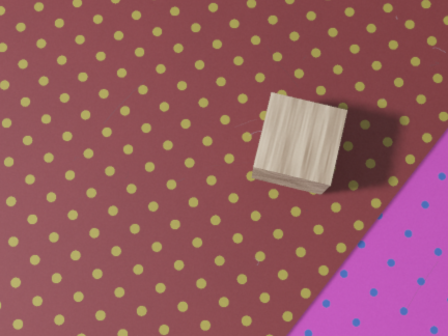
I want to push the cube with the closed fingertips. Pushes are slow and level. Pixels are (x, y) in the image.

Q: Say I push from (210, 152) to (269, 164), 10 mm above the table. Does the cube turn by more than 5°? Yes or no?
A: Yes
